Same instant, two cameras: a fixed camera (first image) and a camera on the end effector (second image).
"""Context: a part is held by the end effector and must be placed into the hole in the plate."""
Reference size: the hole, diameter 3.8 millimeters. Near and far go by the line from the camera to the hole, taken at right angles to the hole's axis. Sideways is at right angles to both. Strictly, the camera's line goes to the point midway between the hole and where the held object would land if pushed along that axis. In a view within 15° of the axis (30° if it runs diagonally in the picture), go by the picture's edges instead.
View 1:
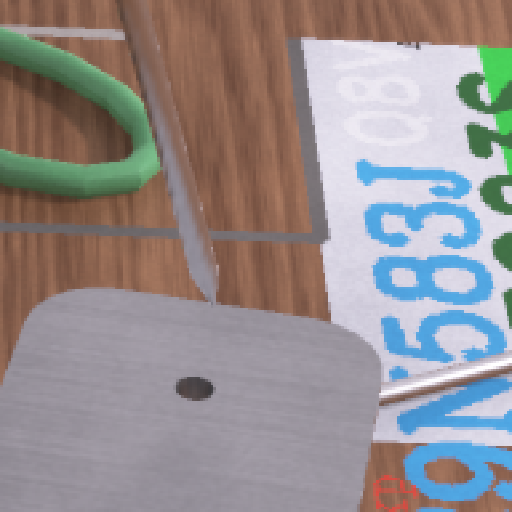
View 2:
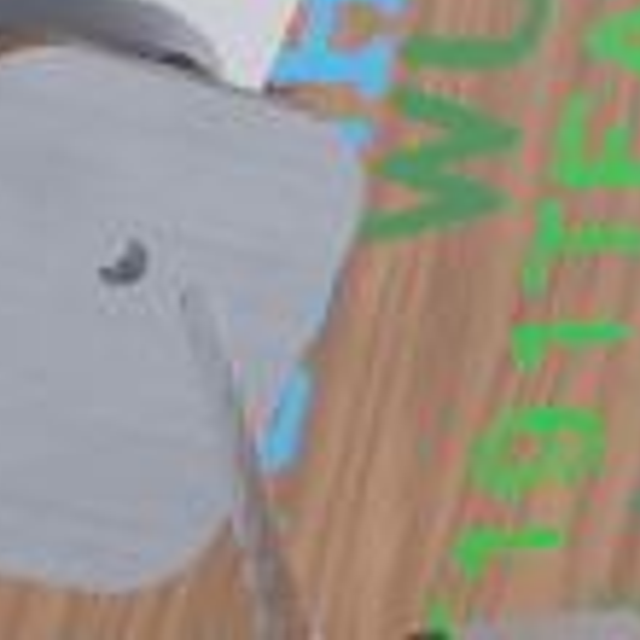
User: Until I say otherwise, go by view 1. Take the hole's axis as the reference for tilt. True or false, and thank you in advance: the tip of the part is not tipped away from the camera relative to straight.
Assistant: False
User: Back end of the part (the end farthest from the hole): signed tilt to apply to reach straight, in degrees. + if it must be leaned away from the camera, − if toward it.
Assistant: 5°
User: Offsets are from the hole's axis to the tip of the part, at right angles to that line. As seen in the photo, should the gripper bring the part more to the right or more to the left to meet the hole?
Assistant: It should bring it more to the left.
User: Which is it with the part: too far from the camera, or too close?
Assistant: Too far from the camera, 2.3 mm.
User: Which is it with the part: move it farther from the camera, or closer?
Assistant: Move it closer to the camera, 2.3 mm.
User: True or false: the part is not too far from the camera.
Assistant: False
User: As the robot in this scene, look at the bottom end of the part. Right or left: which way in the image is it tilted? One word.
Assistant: right
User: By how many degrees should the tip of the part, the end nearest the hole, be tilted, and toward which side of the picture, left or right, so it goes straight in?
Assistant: 16° to the left
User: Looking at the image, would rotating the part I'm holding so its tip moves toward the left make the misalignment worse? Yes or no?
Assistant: No
